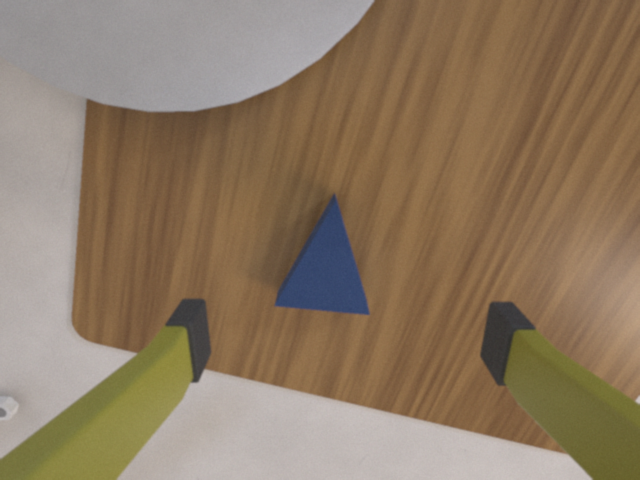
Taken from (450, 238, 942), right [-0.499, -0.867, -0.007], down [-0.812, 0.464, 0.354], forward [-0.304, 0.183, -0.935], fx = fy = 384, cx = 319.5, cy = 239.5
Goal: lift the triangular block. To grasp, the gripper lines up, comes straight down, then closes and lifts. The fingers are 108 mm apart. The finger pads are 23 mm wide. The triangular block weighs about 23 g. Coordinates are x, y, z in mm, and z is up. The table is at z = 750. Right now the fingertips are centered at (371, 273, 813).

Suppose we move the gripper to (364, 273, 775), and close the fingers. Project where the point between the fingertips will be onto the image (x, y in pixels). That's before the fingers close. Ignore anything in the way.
(348, 293)

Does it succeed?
No.

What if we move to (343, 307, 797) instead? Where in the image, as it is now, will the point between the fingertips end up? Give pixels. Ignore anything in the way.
(308, 383)
